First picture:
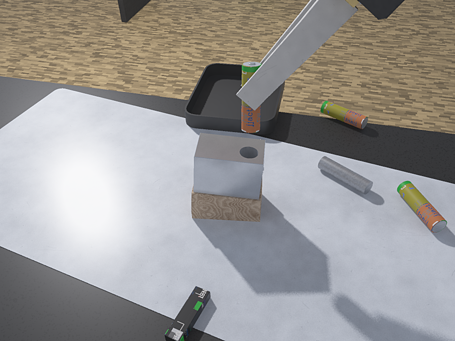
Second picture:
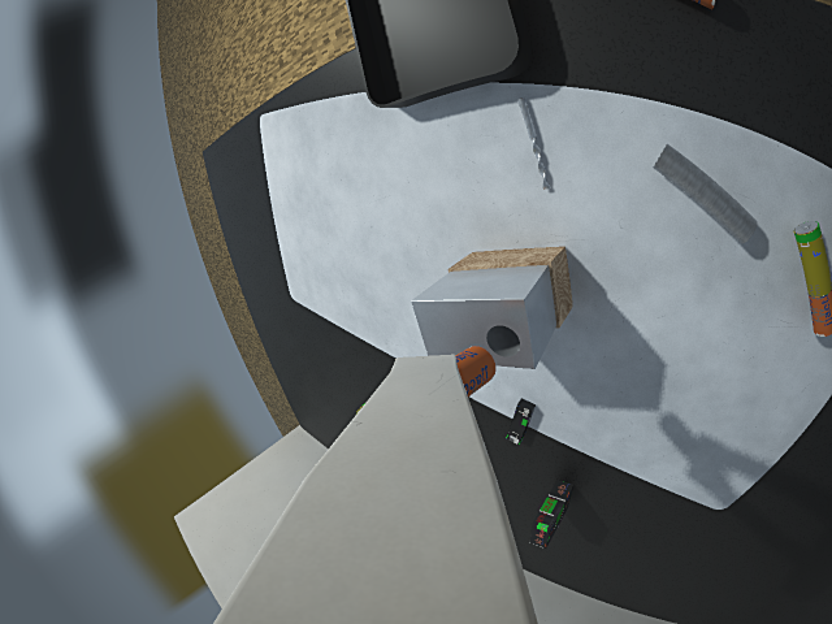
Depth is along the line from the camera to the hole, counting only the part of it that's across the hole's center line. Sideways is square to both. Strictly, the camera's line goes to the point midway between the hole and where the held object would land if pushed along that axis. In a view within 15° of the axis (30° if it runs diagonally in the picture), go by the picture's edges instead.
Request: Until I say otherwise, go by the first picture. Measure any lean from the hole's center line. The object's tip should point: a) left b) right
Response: a
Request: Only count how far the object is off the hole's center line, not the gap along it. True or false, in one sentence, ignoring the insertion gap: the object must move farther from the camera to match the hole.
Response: False, it must not move farther from the camera.
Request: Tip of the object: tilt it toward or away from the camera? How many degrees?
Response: Away, 13°
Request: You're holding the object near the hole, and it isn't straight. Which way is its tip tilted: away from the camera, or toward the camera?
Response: toward
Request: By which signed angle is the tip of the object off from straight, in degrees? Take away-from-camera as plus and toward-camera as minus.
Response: -13°
